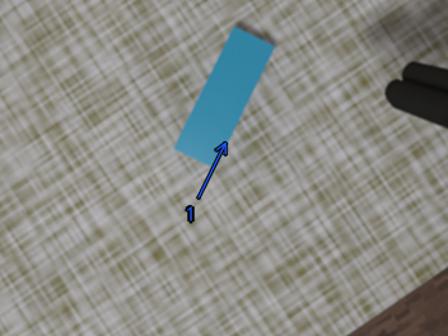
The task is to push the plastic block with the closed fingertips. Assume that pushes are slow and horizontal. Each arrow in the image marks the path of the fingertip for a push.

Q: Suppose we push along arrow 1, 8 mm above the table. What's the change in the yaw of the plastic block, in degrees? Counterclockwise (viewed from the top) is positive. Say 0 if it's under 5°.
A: 10
